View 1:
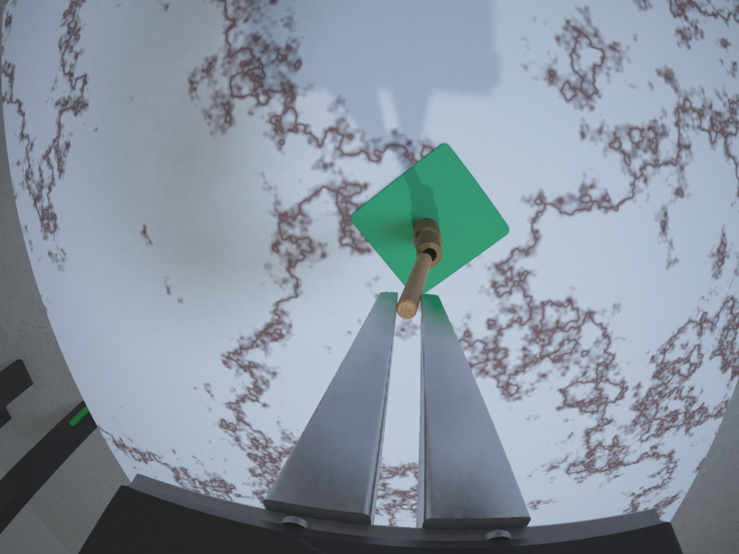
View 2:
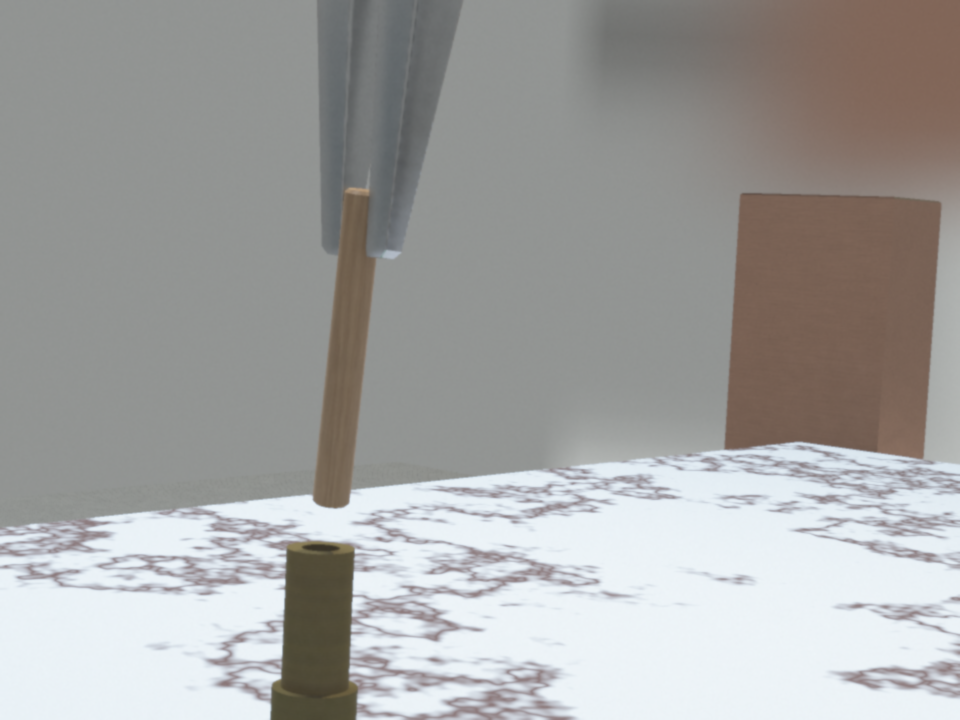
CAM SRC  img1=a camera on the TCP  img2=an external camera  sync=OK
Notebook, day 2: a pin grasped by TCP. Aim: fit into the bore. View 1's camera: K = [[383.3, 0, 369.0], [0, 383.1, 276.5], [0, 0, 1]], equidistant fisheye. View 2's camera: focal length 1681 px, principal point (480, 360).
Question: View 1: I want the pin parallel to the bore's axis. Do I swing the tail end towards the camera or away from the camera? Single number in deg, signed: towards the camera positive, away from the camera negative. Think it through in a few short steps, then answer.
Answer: Tip at (424, 259)
50 mm back along its center line: (412, 292)
If it were straight, that would be at (426, 294)
The difference has a component of 2.6 px towards the camera
At about 2.2 px/mm, that's 2.6 / 2.2 = 1.2 mm
Its tail end leans asin(1.2 / 50) = 1° that way, so its tip points away from the camera
Answer: -1

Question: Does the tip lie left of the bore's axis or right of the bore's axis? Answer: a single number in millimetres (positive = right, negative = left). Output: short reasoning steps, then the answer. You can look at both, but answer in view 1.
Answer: Tip at (424, 259), bore at (429, 255)
Gap along the axis ≈ 10.0 mm
Pushed straight in, it lands at (424, 254)
Its miss has a component of 5.3 px left
Scale that way ≈ 1.75 px/mm
Offset = 5.3 / 1.75 = 3.0 mm
Answer: -3.0

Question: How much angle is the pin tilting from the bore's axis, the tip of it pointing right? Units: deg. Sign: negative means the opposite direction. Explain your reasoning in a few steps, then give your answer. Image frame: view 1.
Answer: Tip at (424, 259)
50 mm back along its center line: (412, 292)
If it were straight, that would be at (426, 294)
The difference has a component of 13.7 px left
At about 2.37 px/mm, that's 13.7 / 2.37 = 5.8 mm
Its tail end leans asin(5.8 / 50) = 7° that way, so its tip points right
Answer: 7
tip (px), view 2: (330, 504)
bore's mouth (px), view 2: (320, 547)
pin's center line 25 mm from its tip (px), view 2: (342, 391)
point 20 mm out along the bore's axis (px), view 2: (324, 456)
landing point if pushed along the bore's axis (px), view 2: (328, 550)

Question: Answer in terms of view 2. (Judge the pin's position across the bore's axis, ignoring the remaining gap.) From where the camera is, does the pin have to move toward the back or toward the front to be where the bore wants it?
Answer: back

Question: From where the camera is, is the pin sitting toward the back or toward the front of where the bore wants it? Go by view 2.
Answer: front

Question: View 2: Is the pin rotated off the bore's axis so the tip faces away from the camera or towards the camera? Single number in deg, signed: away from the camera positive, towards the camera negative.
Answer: 6

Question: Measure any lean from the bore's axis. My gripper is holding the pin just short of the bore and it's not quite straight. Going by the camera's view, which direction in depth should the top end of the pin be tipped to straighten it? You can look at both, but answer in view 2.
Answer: Away from the camera
